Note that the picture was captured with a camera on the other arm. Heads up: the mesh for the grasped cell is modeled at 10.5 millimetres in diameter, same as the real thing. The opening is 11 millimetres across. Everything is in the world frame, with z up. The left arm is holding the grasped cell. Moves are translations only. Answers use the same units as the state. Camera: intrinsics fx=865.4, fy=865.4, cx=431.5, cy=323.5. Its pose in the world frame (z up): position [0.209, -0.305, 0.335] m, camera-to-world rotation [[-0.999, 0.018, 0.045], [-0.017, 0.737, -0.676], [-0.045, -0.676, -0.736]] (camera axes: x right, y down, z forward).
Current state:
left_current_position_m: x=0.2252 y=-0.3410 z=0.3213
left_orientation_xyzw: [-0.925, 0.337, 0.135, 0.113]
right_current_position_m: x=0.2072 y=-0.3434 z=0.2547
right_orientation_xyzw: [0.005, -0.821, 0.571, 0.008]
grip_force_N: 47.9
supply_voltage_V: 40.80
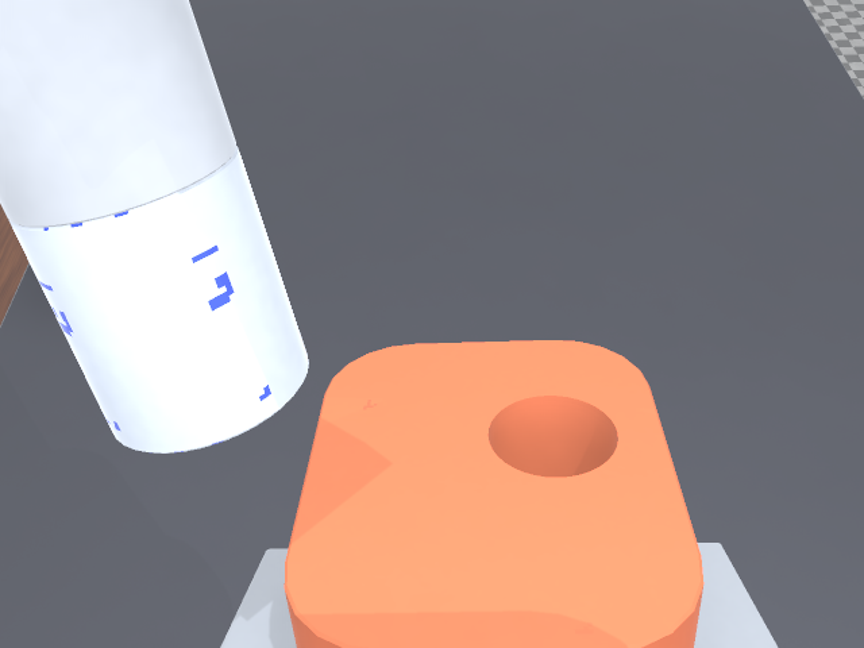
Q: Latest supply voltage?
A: 40.80 V

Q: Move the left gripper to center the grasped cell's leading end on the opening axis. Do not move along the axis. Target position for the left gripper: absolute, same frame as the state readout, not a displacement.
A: x=0.2053 y=-0.3622 z=0.3157
